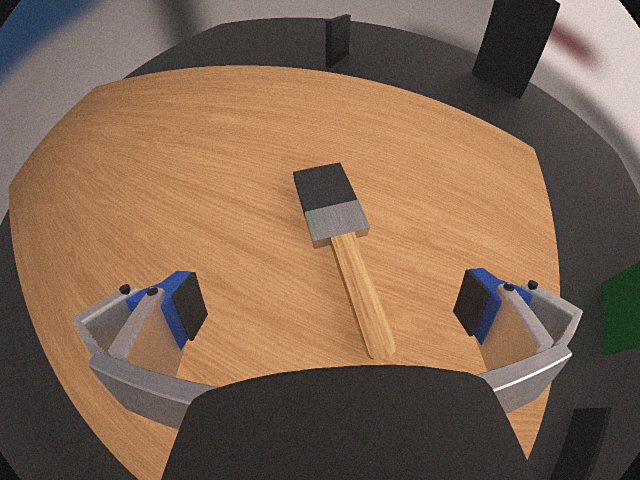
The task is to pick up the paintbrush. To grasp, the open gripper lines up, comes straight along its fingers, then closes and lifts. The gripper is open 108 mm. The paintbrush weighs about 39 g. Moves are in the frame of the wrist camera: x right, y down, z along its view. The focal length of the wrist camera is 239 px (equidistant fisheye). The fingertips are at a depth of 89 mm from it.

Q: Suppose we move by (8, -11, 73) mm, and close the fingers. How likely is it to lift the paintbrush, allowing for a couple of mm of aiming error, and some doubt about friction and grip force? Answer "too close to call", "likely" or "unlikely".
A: likely

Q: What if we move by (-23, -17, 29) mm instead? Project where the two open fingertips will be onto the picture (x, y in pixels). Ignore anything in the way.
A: (190, 250) and (391, 250)
